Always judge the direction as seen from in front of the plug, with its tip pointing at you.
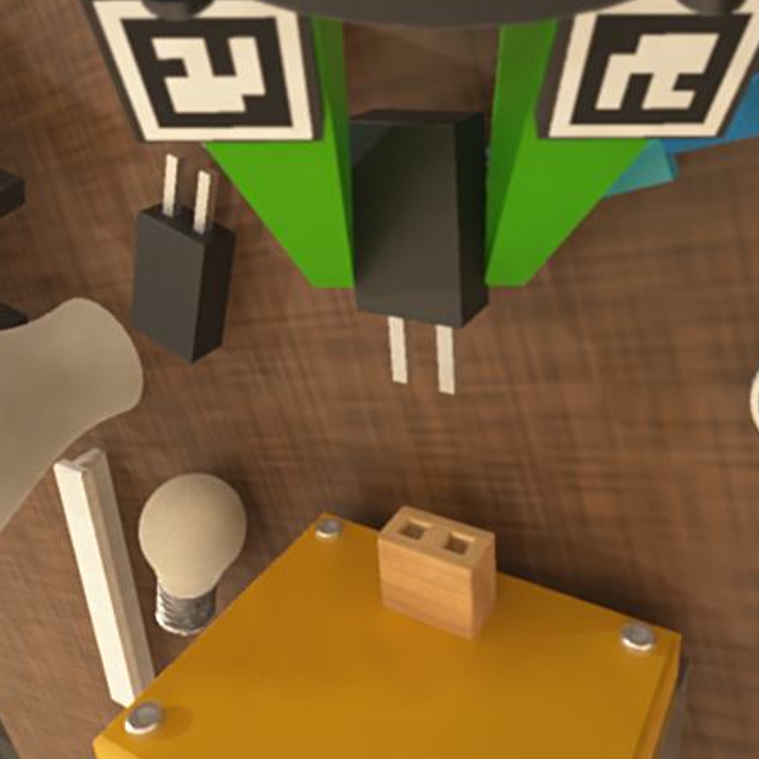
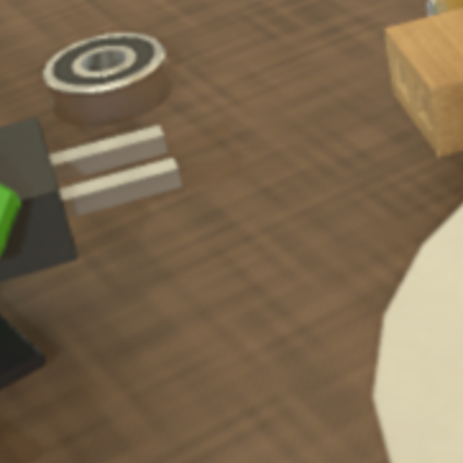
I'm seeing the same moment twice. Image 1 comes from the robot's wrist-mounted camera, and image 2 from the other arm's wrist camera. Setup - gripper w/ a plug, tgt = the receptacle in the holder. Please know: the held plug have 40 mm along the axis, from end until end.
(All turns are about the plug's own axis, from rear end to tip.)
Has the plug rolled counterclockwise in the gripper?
yes

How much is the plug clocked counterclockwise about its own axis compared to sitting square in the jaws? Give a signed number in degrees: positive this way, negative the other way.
31
